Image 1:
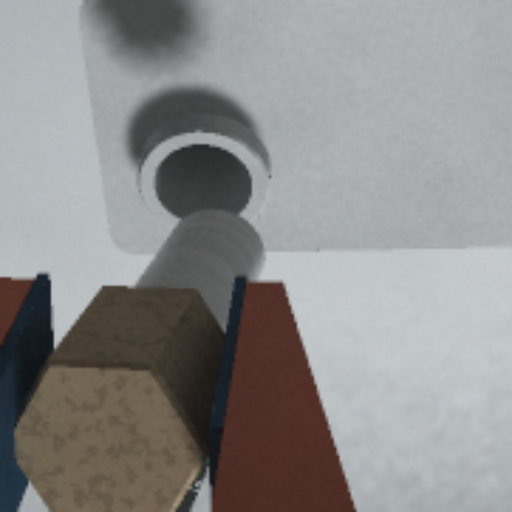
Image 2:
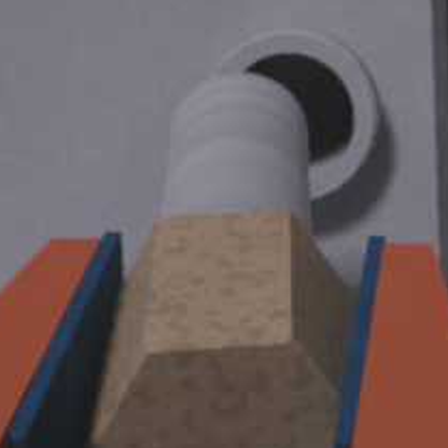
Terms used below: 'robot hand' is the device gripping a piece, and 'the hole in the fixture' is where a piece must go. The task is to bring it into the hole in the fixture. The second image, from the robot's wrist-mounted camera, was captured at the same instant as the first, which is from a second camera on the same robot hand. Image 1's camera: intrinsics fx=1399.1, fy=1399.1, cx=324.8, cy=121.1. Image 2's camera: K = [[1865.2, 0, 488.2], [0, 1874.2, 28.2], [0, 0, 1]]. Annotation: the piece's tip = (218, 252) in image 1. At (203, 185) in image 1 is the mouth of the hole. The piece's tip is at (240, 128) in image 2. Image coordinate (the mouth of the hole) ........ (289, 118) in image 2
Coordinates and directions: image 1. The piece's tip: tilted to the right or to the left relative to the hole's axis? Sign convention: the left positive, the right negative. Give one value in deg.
-9
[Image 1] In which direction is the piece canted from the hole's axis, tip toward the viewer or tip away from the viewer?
away
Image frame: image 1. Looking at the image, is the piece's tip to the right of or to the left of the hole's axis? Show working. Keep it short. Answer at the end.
Tip at (218, 252), hole at (203, 185)
Gap along the axis ≈ 13.3 mm
Pushed straight in, it lands at (226, 190)
Its miss has a component of 23.3 px to the right
Scale that way ≈ 7.57 px/mm
Offset = 23.3 / 7.57 = 3.1 mm
Answer: right
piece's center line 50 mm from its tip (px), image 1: (106, 445)
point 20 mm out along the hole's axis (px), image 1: (188, 280)
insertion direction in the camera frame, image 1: [0.01, -0.54, 0.84]
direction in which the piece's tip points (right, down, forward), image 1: [0.13, -0.26, 0.96]
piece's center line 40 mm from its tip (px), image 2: (229, 363)
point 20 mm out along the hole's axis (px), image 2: (263, 148)
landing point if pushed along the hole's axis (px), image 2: (259, 109)
